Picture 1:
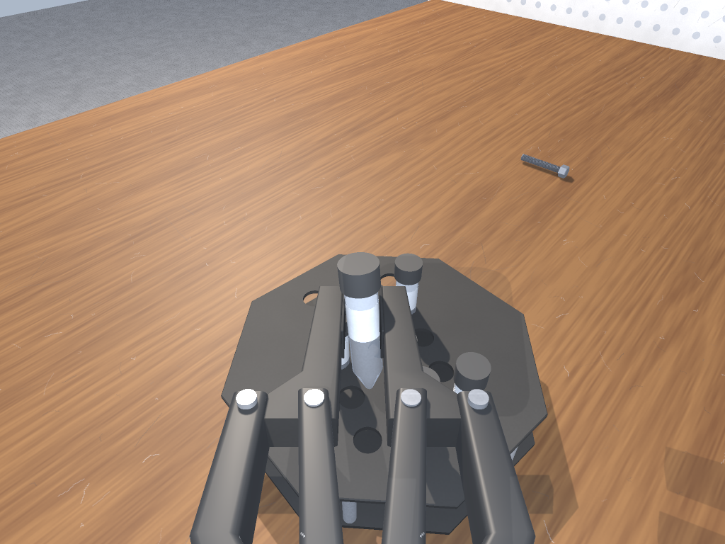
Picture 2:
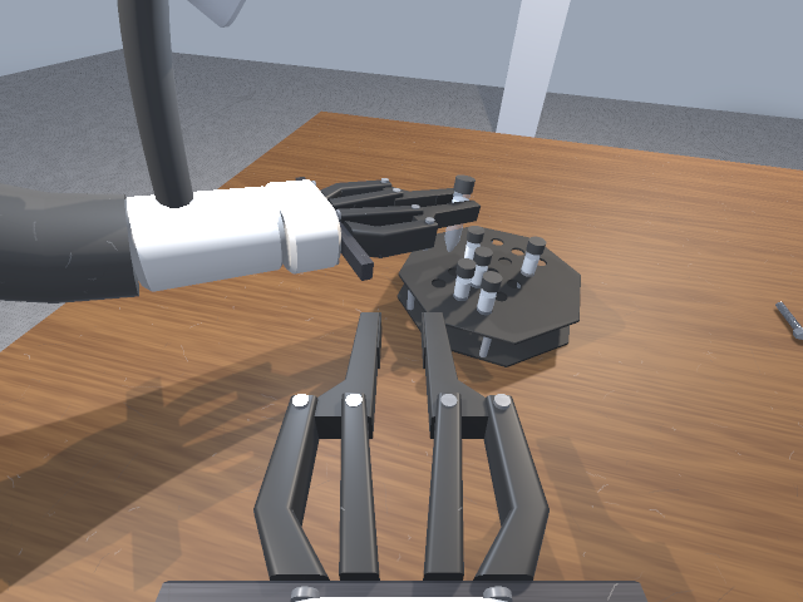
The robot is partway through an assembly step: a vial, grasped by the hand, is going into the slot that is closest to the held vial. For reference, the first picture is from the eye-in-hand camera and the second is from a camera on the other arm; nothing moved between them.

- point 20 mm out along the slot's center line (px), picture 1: [368, 408]
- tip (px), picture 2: [449, 251]
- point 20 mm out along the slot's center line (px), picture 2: [442, 260]

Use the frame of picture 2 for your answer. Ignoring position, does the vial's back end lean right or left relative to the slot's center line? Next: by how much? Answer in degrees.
right, 3.8°

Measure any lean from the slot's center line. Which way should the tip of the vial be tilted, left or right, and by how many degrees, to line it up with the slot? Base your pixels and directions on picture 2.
Right, 3.8 degrees
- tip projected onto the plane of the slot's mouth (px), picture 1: [368, 428]
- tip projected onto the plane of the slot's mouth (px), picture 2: [444, 281]

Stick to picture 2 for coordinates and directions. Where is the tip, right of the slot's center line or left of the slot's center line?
right

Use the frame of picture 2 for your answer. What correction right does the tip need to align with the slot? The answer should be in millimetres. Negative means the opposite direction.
-3.9

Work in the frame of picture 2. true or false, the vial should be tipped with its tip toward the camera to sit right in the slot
false

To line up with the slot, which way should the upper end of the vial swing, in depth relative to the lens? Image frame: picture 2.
Toward the lens
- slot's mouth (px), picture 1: [367, 439]
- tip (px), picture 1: [369, 386]
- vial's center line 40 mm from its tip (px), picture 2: [462, 192]
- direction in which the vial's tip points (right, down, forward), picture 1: [0.07, 0.83, 0.55]
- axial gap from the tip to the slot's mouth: 26.2 mm
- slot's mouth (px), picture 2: [438, 283]
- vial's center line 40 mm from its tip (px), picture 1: [360, 288]

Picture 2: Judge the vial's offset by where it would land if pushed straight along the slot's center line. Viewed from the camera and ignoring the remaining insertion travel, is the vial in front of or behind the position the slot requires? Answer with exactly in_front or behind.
behind

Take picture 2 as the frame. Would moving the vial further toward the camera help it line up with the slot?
Yes

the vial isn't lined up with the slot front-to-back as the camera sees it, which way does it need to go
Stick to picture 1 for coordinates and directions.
forward, toward the camera

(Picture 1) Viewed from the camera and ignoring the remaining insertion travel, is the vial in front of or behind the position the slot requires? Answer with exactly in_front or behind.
behind
